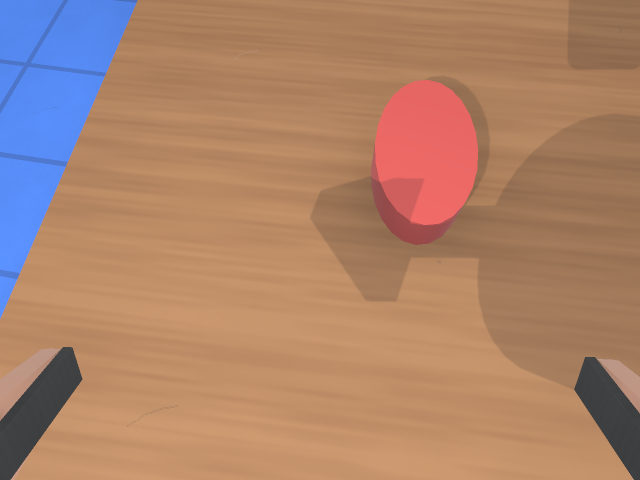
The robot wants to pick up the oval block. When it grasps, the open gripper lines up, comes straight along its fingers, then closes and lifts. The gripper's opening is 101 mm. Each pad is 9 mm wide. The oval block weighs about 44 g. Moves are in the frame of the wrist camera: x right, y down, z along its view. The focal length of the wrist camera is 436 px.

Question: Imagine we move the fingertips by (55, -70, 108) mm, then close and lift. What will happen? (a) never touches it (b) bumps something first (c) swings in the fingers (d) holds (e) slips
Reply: d

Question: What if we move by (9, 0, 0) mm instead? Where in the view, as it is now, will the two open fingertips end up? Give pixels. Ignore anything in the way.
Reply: (121, 362) and (621, 372)
